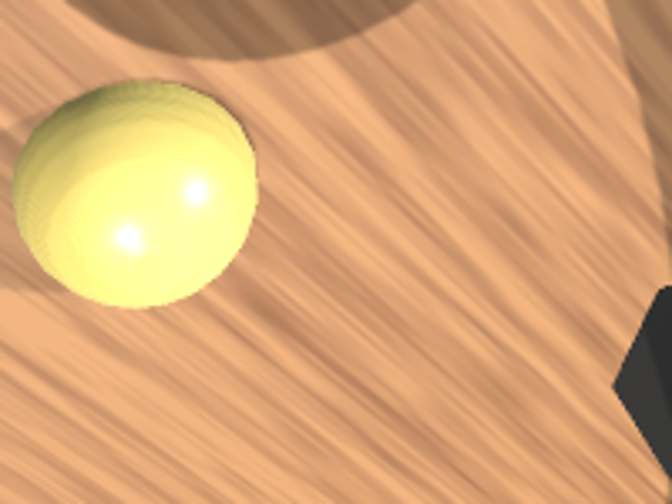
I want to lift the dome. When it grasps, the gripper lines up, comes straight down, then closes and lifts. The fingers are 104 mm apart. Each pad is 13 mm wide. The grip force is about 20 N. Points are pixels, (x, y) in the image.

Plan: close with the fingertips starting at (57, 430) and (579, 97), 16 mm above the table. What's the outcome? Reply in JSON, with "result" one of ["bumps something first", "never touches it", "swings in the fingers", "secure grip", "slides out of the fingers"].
{"result": "never touches it"}
